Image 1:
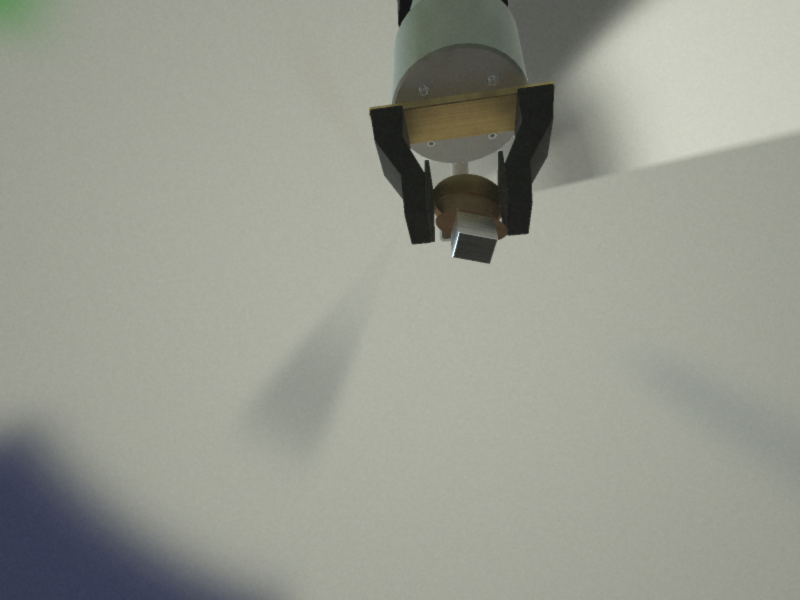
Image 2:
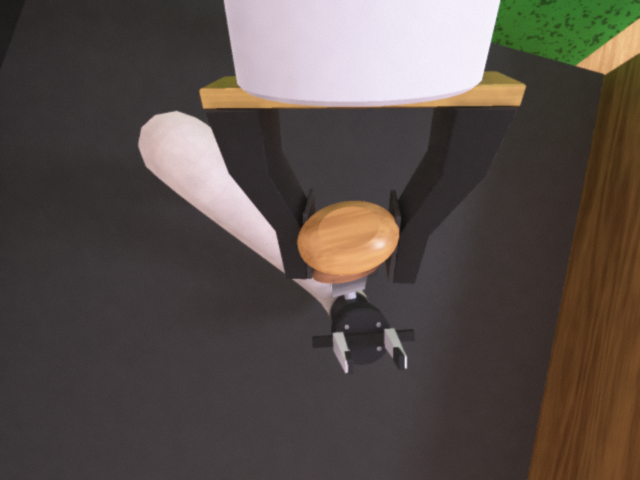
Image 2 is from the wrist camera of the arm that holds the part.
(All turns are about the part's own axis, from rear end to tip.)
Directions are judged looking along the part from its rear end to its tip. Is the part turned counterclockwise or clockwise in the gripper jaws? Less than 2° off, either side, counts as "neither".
Counterclockwise

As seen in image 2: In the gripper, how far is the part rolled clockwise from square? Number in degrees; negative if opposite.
-17.6

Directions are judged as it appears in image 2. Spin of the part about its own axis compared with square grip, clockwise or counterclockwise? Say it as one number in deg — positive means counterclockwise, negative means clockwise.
17.6
